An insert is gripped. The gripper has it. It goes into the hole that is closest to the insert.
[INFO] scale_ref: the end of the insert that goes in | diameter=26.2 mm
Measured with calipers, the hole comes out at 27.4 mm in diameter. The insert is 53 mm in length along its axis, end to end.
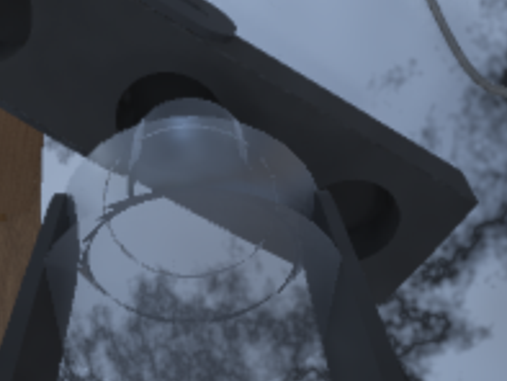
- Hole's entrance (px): (169, 124)
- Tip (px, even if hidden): (188, 145)
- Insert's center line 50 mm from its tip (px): (193, 298)
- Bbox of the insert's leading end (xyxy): [136, 98, 241, 187]
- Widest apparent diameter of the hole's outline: 112 px
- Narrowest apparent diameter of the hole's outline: 98 px
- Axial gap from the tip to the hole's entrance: 5.2 mm
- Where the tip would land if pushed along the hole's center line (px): (191, 135)

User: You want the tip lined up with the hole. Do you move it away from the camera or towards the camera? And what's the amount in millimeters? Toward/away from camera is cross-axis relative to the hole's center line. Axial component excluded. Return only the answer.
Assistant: Towards, 1.0 mm

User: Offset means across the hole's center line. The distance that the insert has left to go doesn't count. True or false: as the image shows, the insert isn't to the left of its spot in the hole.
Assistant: True

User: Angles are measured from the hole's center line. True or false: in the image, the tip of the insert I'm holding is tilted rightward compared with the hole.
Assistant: False

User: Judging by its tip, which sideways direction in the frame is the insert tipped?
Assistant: Left
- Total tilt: 9°
